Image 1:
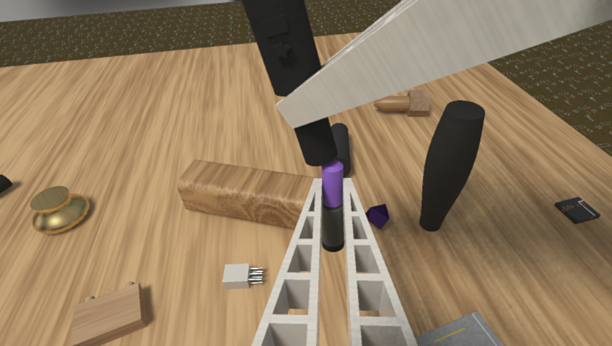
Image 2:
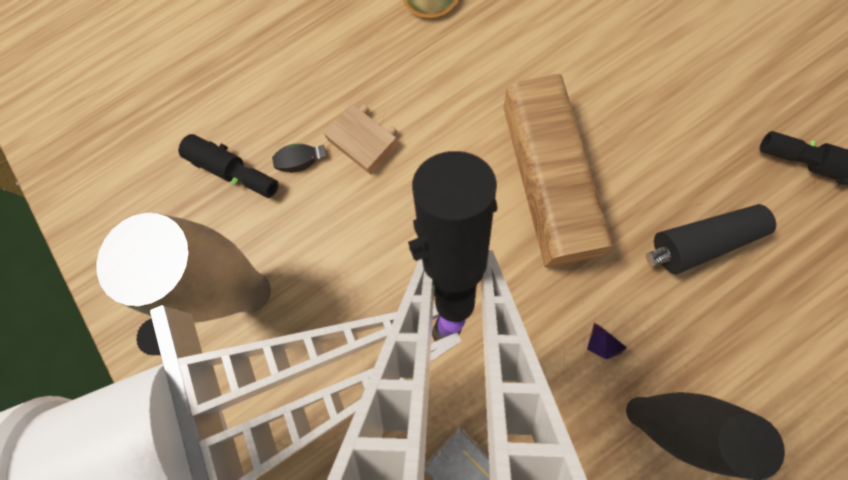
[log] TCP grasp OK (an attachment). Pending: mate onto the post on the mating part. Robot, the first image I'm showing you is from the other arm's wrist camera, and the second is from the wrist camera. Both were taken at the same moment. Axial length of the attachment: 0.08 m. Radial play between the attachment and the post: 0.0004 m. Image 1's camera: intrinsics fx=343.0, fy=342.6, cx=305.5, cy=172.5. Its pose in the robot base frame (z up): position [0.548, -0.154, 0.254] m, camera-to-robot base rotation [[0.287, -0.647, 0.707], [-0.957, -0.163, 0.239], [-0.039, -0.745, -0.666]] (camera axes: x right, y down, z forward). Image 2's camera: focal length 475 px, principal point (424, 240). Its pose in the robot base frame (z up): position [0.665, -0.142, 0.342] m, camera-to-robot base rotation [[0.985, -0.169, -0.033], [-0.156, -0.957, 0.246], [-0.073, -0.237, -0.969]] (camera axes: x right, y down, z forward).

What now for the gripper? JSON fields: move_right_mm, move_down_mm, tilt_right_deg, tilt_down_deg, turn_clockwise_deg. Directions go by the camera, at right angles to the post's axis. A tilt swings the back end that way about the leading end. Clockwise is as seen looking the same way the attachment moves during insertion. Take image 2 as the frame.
{"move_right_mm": -0.6, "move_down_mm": 5.6, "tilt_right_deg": 5, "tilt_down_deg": 12, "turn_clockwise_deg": 0}
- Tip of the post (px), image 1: (332, 163)
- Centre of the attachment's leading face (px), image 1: (321, 156)
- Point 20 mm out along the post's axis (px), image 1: (331, 124)
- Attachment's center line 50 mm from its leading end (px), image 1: (288, 50)
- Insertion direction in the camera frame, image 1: [0.05, 0.82, 0.57]
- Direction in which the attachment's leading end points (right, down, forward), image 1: [0.28, 0.79, 0.54]
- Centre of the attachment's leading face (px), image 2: (455, 303)
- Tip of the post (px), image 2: (453, 318)
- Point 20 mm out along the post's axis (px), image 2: (458, 310)
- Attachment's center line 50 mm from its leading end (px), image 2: (454, 241)
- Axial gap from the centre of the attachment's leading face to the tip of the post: 1.8 mm
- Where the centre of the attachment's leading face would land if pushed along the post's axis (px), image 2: (454, 304)
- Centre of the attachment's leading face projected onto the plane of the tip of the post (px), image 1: (321, 160)
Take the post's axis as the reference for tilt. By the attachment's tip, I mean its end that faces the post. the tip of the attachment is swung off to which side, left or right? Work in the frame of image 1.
right
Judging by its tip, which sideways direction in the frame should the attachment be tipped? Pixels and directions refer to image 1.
Left
